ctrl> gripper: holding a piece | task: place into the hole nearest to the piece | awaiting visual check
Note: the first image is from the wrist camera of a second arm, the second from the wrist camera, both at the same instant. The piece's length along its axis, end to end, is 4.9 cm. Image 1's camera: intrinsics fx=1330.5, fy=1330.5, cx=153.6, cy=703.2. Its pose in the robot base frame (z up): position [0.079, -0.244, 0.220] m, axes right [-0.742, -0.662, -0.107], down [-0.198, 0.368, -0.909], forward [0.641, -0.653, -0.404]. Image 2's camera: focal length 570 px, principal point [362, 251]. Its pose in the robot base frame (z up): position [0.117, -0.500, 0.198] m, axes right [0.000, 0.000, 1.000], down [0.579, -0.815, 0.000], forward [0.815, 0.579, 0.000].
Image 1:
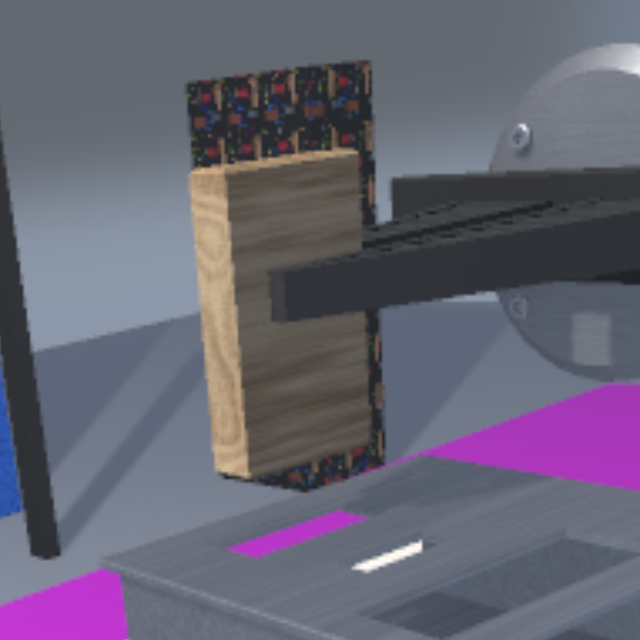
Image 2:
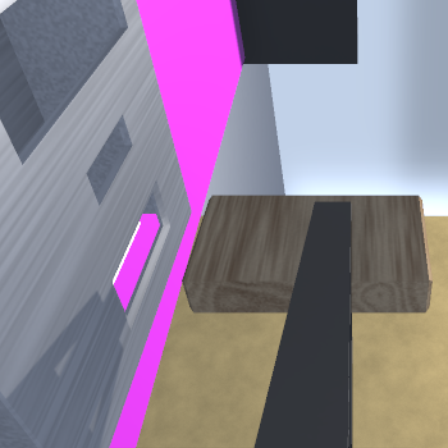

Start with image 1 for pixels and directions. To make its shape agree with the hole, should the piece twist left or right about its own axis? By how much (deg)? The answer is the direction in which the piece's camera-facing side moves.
1° right
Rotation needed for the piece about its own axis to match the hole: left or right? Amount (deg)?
1° right
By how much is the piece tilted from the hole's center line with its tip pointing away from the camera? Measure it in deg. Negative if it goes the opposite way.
0
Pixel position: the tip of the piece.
[294, 460]
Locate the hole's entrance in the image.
[298, 526]
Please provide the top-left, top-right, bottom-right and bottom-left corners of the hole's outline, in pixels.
[218, 542], [337, 502], [376, 511], [255, 553]
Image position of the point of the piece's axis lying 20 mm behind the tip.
[286, 344]
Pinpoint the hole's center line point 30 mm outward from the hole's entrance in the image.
[287, 356]
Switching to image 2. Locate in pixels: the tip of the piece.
[199, 250]
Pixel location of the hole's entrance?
[144, 250]
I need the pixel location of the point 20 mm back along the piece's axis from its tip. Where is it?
[291, 250]
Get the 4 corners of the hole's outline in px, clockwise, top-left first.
[156, 191], [166, 225], [131, 316], [116, 281]
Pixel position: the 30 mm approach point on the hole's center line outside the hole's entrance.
[281, 250]
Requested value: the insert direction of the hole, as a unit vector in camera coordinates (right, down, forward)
[-1.00, 0.00, 0.00]
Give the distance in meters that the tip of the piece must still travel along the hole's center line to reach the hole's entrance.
0.012 m
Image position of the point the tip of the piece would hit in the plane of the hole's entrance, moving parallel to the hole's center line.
[144, 250]
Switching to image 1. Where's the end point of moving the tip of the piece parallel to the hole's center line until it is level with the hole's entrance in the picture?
[298, 526]
